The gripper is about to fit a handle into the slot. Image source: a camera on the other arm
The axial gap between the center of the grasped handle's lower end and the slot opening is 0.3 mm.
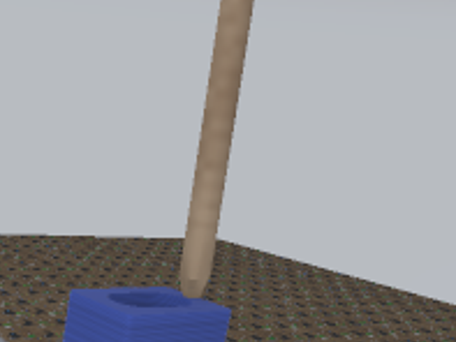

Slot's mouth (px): (150, 299)
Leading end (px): (192, 294)
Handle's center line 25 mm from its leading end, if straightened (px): (215, 166)
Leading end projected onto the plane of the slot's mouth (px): (191, 296)
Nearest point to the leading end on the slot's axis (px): (150, 298)
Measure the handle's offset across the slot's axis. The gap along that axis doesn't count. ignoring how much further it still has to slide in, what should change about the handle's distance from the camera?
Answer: make it closer
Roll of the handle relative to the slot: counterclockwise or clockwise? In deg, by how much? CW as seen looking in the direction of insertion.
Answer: Counterclockwise, 40 deg
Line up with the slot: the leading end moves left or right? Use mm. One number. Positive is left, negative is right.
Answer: 7.4
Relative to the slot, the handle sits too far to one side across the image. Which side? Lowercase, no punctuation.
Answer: right
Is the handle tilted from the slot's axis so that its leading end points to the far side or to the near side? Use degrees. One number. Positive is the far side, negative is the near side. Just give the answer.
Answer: -2
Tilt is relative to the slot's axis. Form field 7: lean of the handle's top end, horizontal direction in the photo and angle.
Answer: Left, 2°
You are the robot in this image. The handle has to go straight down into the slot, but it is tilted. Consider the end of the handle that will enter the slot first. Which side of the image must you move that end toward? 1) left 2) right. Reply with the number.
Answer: 1
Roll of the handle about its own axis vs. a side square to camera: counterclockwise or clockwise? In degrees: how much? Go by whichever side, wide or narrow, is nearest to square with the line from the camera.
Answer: Clockwise, 3 deg
